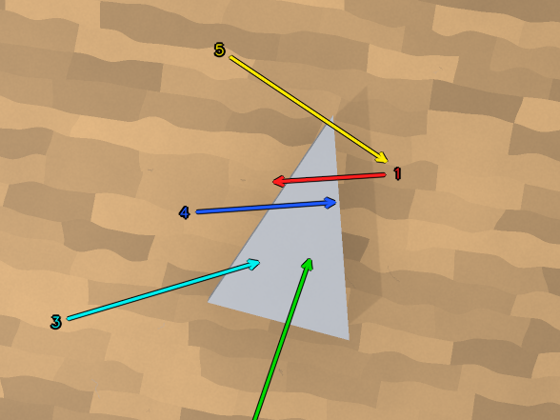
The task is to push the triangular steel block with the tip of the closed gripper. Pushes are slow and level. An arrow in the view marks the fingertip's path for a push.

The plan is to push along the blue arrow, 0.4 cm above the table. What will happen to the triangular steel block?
It slides, and turns clockwise by about 40° (seen from above).
